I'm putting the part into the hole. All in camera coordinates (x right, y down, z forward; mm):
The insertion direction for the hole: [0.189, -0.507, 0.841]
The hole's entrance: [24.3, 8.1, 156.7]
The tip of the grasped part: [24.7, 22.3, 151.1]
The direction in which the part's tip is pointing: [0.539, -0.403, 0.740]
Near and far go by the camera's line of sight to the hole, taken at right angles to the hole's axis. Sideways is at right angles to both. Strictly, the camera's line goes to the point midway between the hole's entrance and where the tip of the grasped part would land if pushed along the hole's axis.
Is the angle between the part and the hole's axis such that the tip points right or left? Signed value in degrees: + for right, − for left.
21.7
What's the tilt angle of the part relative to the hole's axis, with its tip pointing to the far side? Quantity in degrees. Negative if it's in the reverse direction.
2.4
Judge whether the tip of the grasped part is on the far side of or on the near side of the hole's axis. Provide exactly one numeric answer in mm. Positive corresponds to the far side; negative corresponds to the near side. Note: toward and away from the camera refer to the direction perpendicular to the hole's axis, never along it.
9.3
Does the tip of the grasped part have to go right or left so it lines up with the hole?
Left
